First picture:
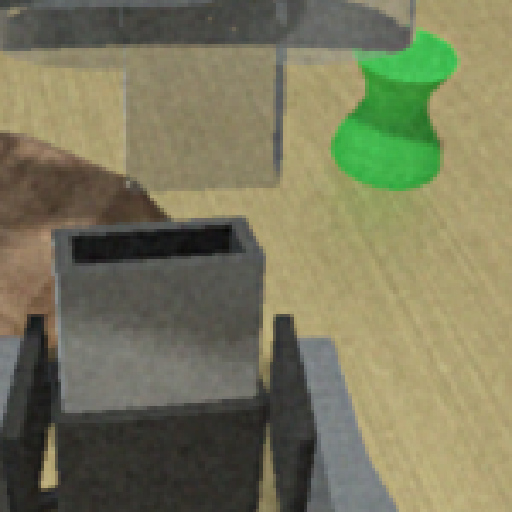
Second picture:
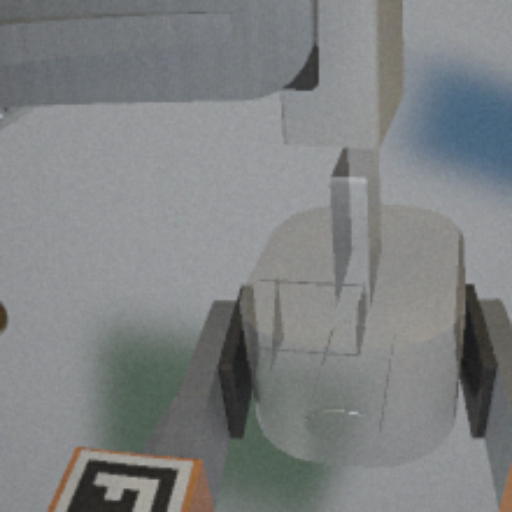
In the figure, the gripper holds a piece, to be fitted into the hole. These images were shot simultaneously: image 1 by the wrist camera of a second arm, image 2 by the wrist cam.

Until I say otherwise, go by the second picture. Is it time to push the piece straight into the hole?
Not yet. Roll the piece 4 degrees counterclockwise, as seen from its rear end. Move the piece 5.3 mm toward the camera. Then guide it straight in.
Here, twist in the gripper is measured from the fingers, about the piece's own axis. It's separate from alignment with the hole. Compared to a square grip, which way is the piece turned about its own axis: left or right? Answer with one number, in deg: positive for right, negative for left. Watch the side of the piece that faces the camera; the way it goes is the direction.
-8
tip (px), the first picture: (202, 181)
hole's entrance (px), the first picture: (155, 244)
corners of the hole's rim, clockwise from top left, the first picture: (69, 235), (231, 224), (245, 252), (73, 265)
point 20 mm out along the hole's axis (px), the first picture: (154, 81)
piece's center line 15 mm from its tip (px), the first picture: (202, 55)
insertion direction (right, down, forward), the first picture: [0.03, 0.93, 0.36]
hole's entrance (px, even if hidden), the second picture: (350, 116)
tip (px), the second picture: (356, 155)
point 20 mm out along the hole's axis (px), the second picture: (353, 245)
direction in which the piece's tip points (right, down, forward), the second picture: [-0.05, -0.93, -0.36]
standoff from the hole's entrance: 7.8 mm
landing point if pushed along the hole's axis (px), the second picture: (354, 105)
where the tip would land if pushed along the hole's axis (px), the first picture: (201, 242)
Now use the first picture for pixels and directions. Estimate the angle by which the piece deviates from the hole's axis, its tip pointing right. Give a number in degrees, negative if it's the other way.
0
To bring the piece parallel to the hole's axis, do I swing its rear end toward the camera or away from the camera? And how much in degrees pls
toward, 1 degree
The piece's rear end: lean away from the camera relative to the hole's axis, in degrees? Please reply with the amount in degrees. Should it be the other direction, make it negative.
1
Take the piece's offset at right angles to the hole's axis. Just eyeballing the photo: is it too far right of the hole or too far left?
It's too far right.
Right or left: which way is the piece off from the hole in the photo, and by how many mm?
Right, 5.4 mm
